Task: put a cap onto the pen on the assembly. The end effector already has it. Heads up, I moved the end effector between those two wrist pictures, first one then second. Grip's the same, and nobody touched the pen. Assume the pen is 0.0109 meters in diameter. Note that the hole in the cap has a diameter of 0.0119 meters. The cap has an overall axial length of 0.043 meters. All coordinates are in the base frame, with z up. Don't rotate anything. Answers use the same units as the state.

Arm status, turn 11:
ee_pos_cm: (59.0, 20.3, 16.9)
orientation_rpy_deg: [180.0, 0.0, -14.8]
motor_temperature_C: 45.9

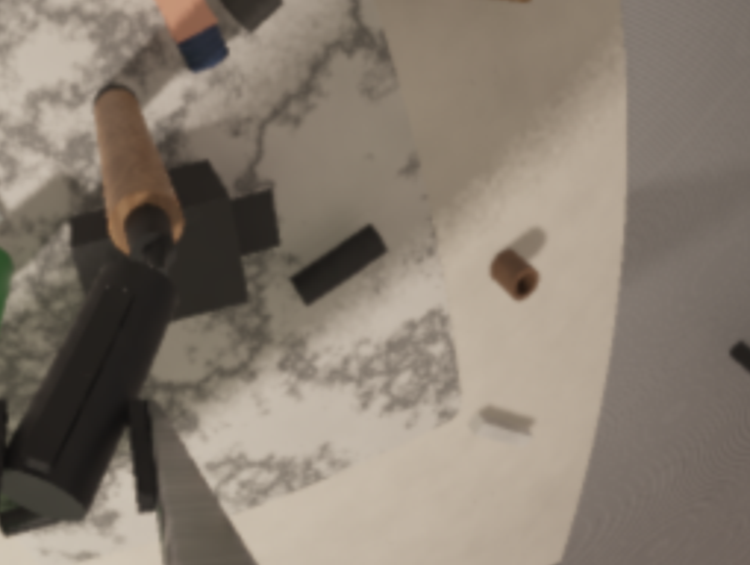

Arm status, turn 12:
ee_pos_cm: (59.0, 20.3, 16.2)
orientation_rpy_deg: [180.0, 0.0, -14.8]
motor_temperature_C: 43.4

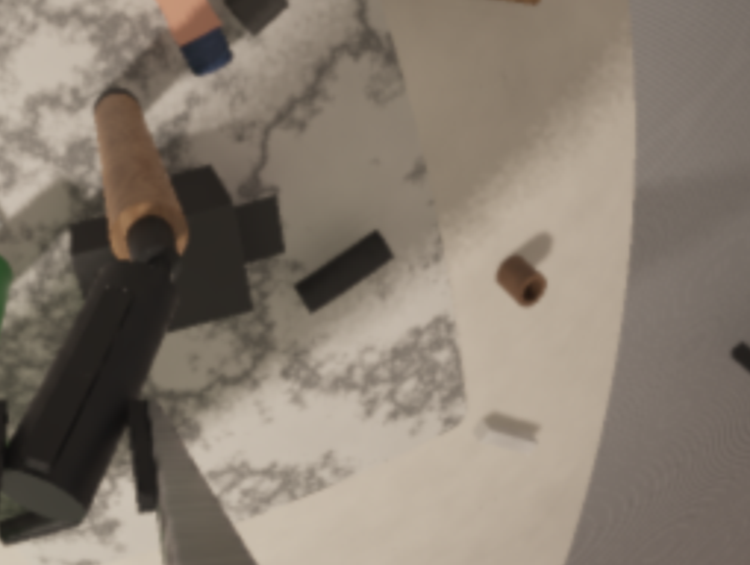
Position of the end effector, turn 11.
(59.0, 20.3, 16.9)
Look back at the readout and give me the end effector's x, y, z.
(59.0, 20.3, 16.2)
